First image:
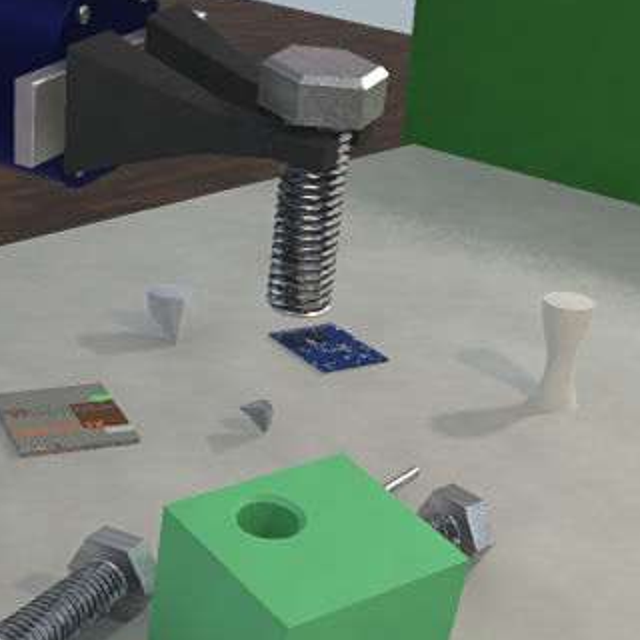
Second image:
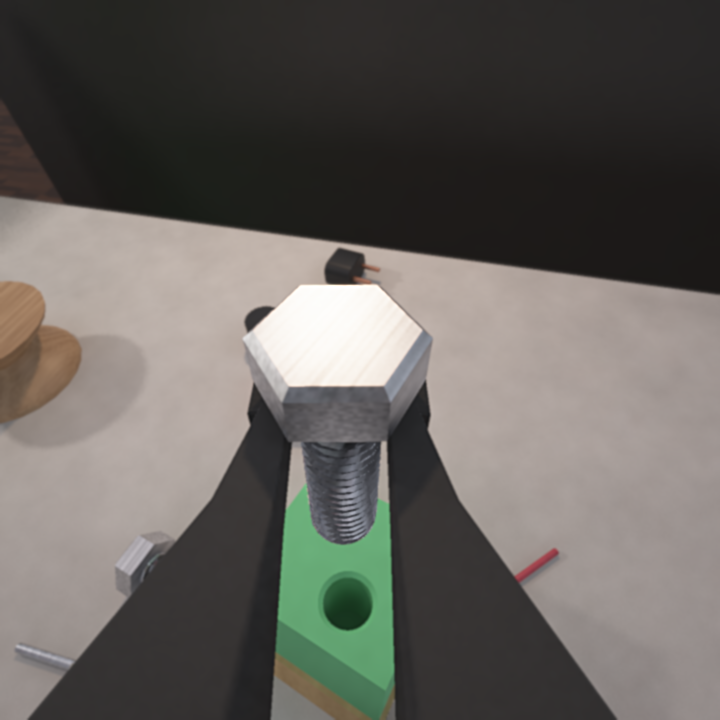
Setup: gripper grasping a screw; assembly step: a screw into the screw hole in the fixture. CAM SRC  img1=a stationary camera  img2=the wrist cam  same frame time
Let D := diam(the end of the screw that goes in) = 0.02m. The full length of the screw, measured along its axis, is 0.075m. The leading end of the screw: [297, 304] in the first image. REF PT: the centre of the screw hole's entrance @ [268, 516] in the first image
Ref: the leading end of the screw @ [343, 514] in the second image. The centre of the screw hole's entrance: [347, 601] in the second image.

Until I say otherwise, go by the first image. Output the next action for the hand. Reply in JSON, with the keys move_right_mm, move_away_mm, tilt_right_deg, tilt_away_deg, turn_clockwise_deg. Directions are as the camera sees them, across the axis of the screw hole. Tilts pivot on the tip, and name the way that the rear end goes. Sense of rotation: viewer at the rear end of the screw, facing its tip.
{"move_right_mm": 1.8, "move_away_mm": -2.1, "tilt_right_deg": 2, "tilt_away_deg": -1, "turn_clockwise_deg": 0}
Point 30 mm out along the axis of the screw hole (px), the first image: [281, 440]
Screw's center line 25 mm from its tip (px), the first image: [306, 228]
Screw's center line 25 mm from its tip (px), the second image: [342, 471]
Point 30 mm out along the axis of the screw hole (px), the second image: [348, 571]
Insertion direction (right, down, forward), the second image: [-0.01, 0.73, 0.69]
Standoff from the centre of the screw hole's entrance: 78 mm
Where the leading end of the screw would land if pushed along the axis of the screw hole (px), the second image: [344, 607]
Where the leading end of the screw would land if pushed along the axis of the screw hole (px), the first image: [263, 511]
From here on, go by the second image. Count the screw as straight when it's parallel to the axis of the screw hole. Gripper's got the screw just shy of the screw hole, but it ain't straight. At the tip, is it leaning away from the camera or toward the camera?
Away
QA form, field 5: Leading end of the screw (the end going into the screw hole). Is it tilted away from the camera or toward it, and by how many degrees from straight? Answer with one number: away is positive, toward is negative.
3°
